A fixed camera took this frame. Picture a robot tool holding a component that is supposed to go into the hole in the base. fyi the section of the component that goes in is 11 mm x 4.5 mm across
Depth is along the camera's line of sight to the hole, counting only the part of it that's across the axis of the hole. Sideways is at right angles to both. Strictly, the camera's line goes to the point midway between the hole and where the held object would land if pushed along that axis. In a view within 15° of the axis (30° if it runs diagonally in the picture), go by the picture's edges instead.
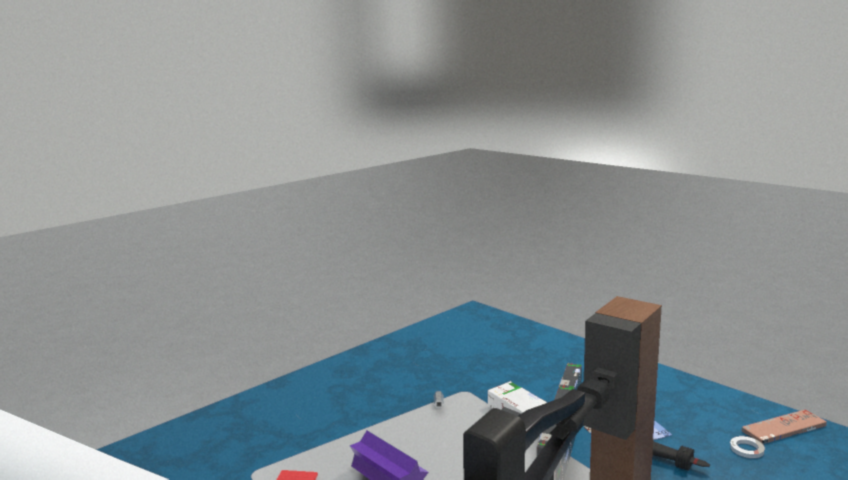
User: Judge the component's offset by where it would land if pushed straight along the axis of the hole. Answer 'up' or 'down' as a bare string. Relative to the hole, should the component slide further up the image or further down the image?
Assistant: up
